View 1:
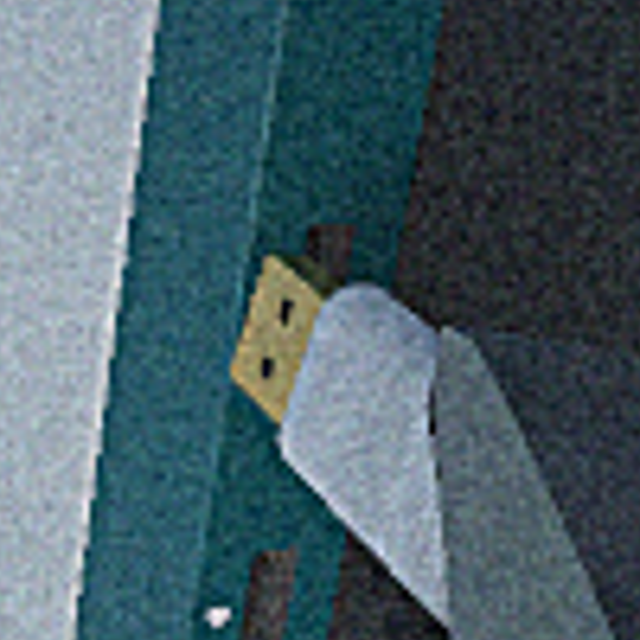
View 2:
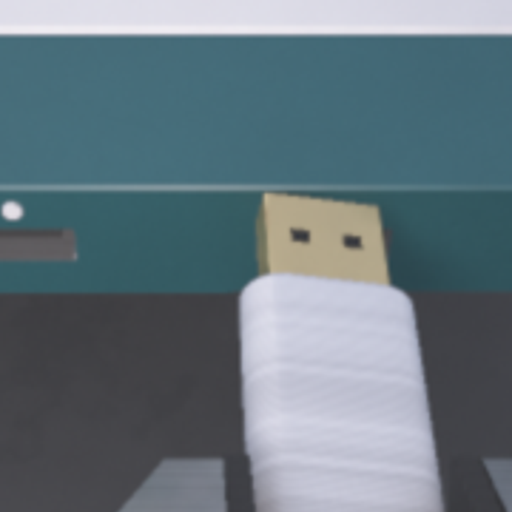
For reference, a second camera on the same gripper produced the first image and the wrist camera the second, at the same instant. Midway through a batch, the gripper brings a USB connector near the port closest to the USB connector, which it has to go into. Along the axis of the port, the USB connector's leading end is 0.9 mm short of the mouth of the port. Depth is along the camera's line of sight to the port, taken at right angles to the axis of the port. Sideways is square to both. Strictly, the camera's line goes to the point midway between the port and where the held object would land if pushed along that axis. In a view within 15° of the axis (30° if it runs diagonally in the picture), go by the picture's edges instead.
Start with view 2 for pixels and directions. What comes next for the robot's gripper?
Turn the USB connector 10 degrees counterclockwise, as seen from its back end. Move the USB connector 0.0012 m right and 0.0057 m farther from the camera. Then guide it straight in.

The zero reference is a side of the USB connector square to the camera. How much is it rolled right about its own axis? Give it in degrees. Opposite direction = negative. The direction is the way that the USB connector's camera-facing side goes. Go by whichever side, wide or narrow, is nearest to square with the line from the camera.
18

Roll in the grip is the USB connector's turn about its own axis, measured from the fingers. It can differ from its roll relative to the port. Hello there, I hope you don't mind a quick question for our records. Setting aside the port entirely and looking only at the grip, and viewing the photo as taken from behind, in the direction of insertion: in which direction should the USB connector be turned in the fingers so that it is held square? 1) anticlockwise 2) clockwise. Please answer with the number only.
1
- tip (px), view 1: [268, 315]
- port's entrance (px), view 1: [321, 288]
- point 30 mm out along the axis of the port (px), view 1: [502, 444]
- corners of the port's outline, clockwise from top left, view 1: [308, 225], [355, 224], [333, 349], [287, 352]
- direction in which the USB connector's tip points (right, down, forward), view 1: [-0.47, -0.32, 0.82]
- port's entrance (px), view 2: [331, 244]
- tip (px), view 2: [316, 213]
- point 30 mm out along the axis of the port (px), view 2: [356, 482]
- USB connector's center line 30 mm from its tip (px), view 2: [340, 456]
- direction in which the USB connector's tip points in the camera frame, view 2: [0.00, -0.71, 0.71]
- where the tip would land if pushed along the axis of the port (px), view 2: [316, 207]
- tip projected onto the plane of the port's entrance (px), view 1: [264, 311]

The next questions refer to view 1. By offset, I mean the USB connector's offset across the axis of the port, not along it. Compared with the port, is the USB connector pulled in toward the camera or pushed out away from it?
Pulled in

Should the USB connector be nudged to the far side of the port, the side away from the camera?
Yes
